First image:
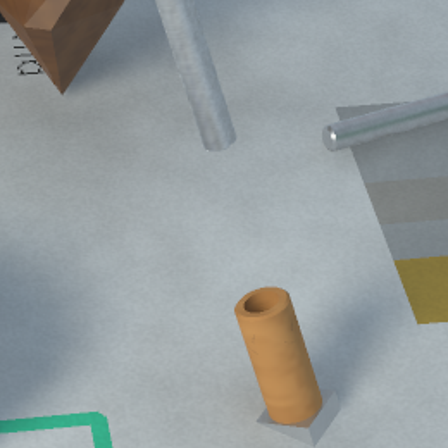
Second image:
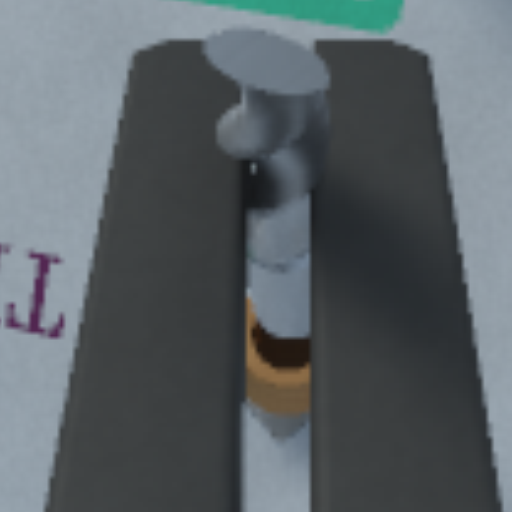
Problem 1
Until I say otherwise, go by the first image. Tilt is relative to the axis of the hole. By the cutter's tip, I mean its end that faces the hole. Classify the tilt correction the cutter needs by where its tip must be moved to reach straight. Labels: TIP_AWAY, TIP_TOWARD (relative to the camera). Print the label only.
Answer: TIP_TOWARD
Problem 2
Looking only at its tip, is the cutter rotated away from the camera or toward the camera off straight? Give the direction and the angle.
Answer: Away from the camera, 2°
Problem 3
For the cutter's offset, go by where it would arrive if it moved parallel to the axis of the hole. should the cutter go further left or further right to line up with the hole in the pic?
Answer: further left
